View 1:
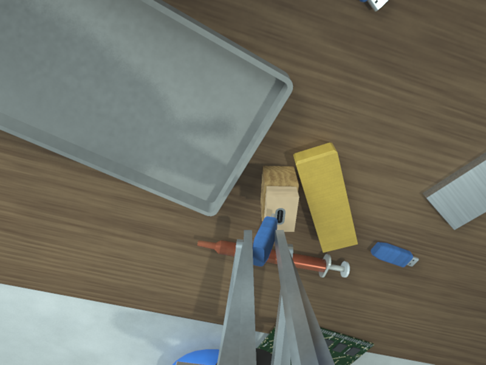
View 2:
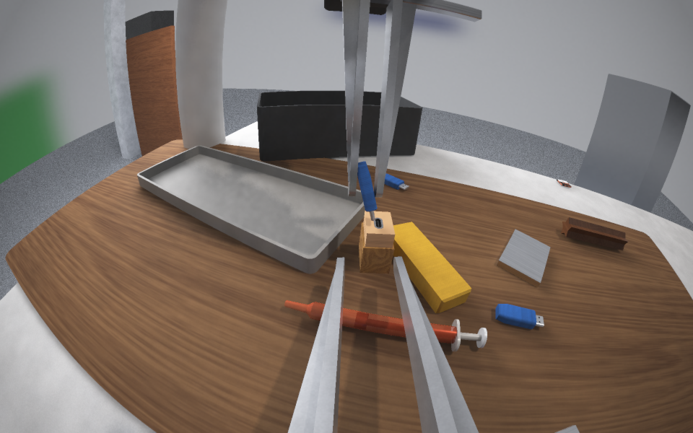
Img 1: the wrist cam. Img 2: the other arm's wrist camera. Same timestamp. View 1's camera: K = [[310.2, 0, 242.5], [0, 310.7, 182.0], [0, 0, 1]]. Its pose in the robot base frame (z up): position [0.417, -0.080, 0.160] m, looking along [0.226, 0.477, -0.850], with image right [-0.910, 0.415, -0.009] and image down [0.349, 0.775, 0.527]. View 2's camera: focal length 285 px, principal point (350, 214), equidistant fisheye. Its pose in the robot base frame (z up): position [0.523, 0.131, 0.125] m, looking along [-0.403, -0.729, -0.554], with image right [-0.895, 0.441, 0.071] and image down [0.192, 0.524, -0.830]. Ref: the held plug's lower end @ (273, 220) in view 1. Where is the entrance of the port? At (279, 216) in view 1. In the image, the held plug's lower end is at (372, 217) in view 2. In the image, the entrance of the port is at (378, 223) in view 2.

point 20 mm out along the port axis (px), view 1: (283, 242)
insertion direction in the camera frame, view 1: [0.01, -0.53, 0.85]
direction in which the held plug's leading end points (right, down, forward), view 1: [0.29, -0.37, 0.88]
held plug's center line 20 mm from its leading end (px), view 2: (366, 186)
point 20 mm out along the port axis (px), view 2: (382, 193)
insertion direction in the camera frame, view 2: [-0.07, 0.83, 0.55]
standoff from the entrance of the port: 3.3 mm
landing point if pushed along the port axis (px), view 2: (372, 222)
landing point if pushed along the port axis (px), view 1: (273, 216)

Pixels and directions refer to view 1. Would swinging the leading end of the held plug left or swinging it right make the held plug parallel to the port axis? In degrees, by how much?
left, 15°

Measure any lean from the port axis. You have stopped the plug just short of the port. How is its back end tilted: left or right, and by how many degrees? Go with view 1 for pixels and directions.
Left, 15°

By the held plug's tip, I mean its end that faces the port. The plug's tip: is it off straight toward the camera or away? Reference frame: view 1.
Away, by 12°.

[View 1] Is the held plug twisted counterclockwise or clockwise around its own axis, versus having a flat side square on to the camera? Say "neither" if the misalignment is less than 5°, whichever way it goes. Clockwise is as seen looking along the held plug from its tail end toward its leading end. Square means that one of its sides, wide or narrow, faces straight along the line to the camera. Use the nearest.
counterclockwise
